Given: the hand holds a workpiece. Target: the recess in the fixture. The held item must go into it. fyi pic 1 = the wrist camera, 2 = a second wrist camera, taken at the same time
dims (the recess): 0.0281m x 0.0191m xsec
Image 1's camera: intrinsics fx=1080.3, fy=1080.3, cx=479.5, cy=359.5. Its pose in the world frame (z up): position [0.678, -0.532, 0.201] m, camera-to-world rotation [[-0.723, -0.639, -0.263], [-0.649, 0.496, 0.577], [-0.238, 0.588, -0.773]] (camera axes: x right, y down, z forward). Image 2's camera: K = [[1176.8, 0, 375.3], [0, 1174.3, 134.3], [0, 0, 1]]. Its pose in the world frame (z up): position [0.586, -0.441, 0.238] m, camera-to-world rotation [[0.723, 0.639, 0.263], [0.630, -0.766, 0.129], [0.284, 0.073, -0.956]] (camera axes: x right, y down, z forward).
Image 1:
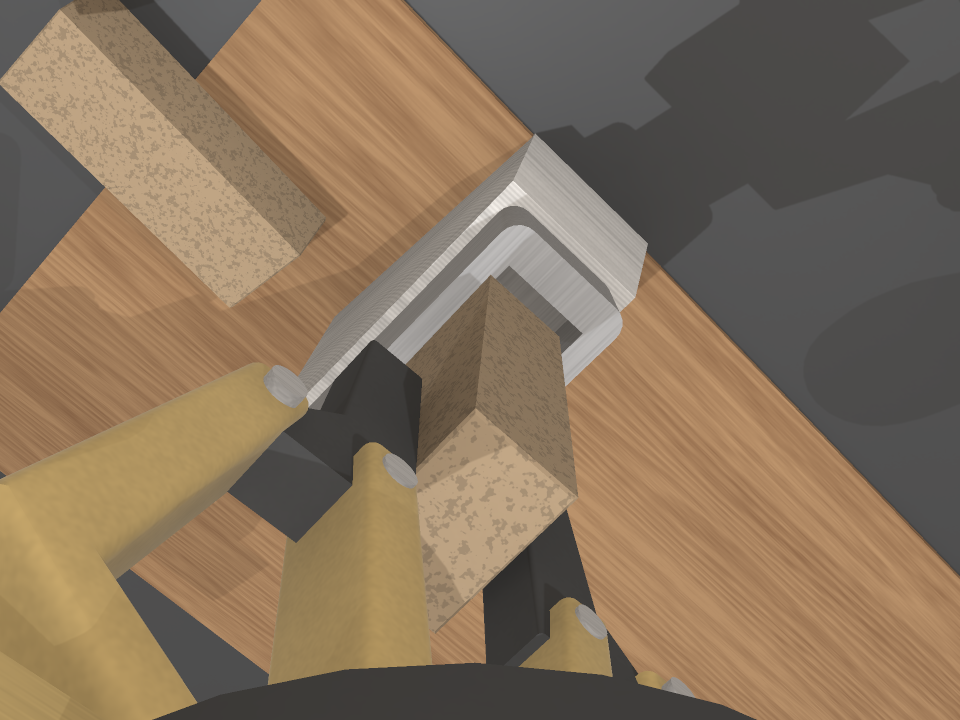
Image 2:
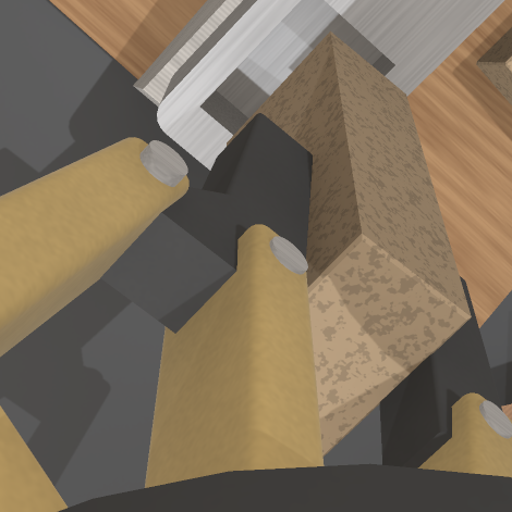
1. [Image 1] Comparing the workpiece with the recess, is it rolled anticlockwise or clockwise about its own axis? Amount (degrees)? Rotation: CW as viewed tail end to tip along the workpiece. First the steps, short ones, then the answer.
Across its tip, its midline runs from (443, 326) to (508, 384)
Matched to the recess, that would run from (444, 326) to (507, 384)
So it's rolled about 1° anticlockwise
Final answer: 1° anticlockwise
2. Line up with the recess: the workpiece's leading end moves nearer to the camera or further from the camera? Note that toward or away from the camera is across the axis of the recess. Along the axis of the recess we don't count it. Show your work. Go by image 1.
Image 1: tip at (476, 355), recess at (493, 352)
Image 2: tip at (316, 117), recess at (297, 86)
Let g be the gap along the axis, d the offset away from image 1's camera, and s the offset to the right in image 1
s ≈ -3.1 mm
In image 1 it looks 0.3 mm out along the axis: 0.35 g + 0.94 d + 0.02 s = 0.3
In image 2 it looks 4.7 mm out along the axis: 0.32 g - 0.93 d + 0.2 s = 4.7
Solving: g = 8.5 mm, d = -2.8 mm
Final answer: Further
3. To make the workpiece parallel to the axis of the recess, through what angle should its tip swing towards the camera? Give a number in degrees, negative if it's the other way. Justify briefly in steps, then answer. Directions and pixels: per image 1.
If it were straight, the workpiece would be seen about 21° from end-on
It's seen about 18° from end-on
Its tail end leans 21 - 18 = 3° nearer to the camera, so its tip points further from the camera
Final answer: +3
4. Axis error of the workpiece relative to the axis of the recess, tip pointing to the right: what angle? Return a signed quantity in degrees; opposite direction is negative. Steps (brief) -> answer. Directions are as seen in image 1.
Tip at (476, 355)
50 mm back along its center line: (461, 468)
If it were straight, that would be at (484, 486)
The difference has a component of 20.9 px to the left
At about 7.42 px/mm, that's 20.9 / 7.42 = 2.8 mm
Its tail end leans asin(2.8 / 50) = 3° that way, so its tip points to the right
Final answer: +3
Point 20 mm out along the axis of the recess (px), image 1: (497, 393)
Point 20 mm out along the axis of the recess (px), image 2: (292, 127)
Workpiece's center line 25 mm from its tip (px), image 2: (322, 185)
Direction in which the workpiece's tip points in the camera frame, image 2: [-0.09, -0.40, 0.91]
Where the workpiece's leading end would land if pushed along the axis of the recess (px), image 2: (317, 100)
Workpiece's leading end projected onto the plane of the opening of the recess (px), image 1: (475, 339)
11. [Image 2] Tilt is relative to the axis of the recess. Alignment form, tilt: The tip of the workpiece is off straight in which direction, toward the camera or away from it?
The tip is off straight by 3° toward the camera.
